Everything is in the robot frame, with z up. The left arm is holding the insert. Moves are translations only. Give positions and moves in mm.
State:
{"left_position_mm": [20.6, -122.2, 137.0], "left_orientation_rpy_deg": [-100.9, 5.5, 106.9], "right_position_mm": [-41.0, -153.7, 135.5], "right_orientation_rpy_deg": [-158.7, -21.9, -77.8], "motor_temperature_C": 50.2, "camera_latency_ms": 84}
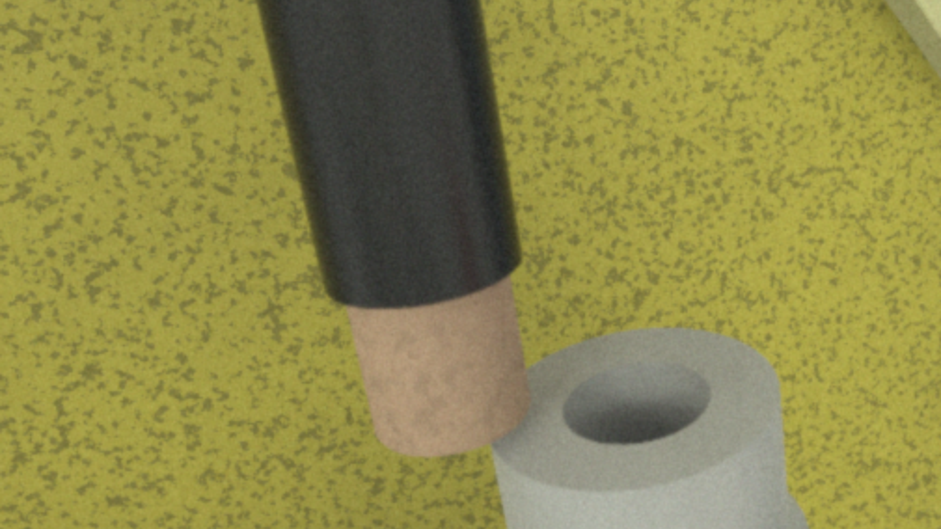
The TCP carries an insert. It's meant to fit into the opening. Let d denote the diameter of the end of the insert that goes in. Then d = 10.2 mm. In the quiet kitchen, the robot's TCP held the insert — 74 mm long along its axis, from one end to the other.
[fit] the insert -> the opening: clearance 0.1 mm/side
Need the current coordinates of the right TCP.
[-41.0, -153.7, 135.5]
